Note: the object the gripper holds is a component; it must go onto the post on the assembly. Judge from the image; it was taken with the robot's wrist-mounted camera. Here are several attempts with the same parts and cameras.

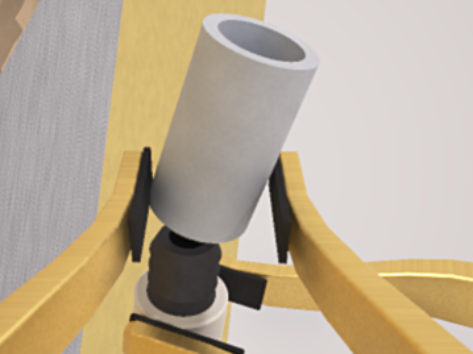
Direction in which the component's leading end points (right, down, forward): [-0.29, 0.80, 0.52]

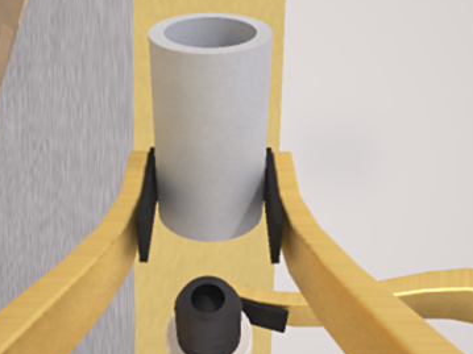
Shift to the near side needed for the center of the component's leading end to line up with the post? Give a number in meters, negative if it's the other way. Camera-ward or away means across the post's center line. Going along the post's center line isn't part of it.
0.0059
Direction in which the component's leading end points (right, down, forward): [0.01, 0.85, 0.53]

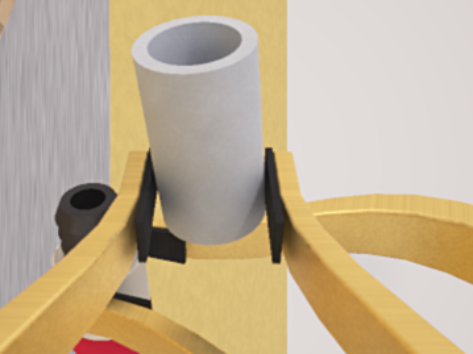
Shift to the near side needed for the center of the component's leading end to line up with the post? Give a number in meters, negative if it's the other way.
-0.0111
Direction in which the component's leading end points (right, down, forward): [0.11, 0.78, 0.61]

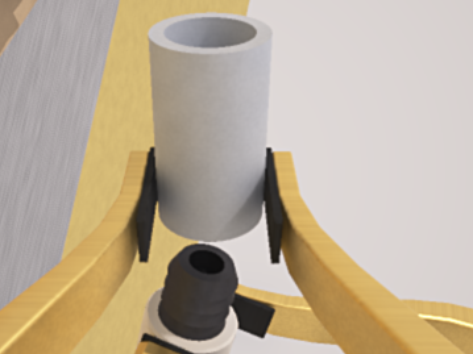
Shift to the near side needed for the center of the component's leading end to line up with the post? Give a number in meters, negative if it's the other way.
0.0019
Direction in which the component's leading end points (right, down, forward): [0.01, 0.85, 0.53]

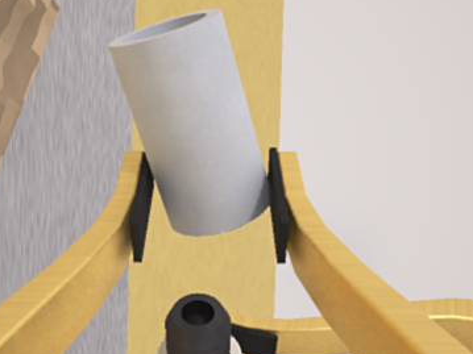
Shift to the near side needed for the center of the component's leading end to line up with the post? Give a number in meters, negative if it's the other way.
-0.0001
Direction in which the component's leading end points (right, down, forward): [0.29, 0.89, 0.35]

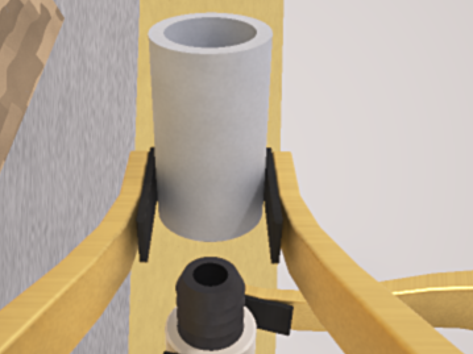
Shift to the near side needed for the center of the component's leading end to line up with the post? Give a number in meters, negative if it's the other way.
0.0000
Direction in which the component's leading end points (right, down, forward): [0.01, 0.85, 0.53]

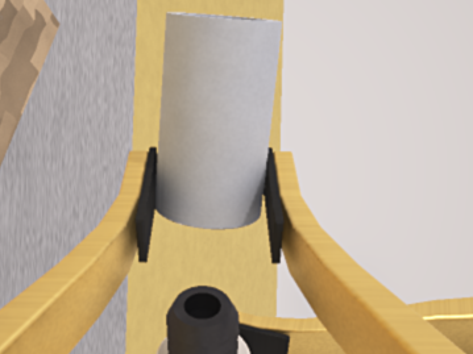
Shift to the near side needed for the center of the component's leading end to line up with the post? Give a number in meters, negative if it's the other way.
0.0065
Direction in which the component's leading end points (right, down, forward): [-0.08, 0.96, 0.27]
